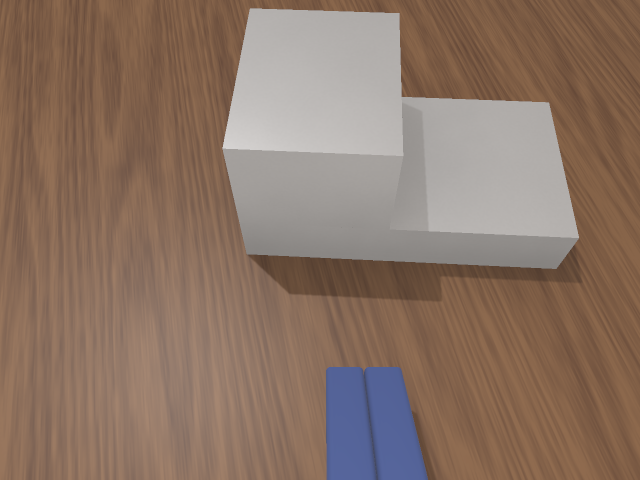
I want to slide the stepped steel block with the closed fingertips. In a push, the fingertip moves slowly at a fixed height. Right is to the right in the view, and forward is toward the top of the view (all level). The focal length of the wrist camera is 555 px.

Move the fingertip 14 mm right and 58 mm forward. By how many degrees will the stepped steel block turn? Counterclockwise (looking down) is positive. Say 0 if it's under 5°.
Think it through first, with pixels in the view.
The push goes from (363, 383) to (400, 194).
In the view, it goes mostly up.
The center of mass is at (367, 152). Projected to the push's height, it's at (366, 165).
The push's line passes right of the center of mass.
Pushing up, right of the center of mass, turns it counterclockwise.
Answer: 9

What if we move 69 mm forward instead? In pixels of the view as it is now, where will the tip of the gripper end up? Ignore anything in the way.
(354, 165)
